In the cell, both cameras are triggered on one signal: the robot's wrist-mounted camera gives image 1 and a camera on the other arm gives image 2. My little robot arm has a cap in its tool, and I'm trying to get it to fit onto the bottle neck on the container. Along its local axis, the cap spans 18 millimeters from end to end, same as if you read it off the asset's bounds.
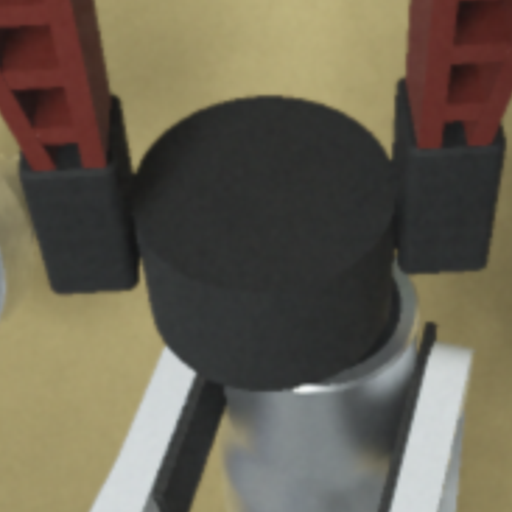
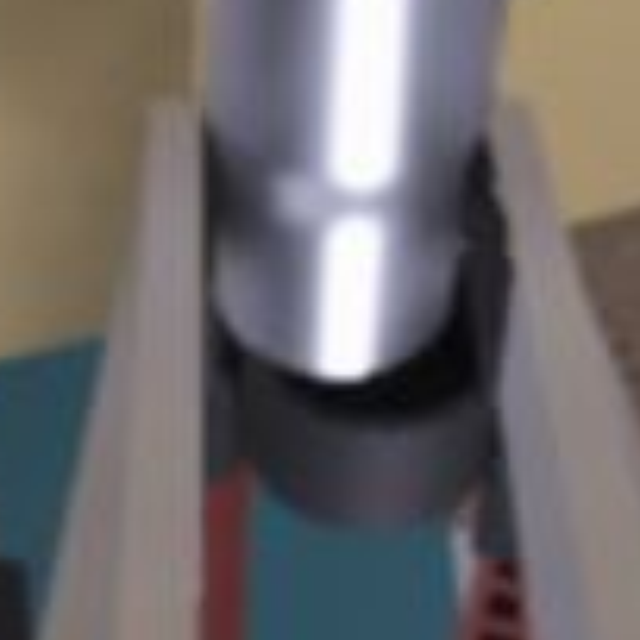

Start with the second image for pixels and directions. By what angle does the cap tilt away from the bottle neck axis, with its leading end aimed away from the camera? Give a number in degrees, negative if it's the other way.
0
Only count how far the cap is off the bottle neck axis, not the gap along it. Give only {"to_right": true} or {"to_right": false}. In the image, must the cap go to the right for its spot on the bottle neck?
{"to_right": false}
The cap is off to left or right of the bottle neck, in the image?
Right
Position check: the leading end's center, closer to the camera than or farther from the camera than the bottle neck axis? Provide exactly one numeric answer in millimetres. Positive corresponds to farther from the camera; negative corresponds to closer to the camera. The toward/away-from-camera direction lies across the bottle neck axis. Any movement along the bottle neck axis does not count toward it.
-1.5
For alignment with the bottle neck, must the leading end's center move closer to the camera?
No
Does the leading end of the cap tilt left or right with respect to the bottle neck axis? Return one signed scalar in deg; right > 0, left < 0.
0
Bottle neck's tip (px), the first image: [317, 302]
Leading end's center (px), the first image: [270, 290]
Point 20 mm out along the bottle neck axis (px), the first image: [314, 186]
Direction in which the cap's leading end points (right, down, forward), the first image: [0.05, 0.69, 0.72]
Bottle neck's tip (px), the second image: [333, 287]
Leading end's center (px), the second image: [380, 323]
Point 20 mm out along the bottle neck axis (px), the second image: [324, 411]
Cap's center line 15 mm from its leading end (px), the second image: [370, 416]
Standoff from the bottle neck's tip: 3.3 mm
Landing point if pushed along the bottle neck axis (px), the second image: [382, 302]
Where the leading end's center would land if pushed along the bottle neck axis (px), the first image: [271, 307]
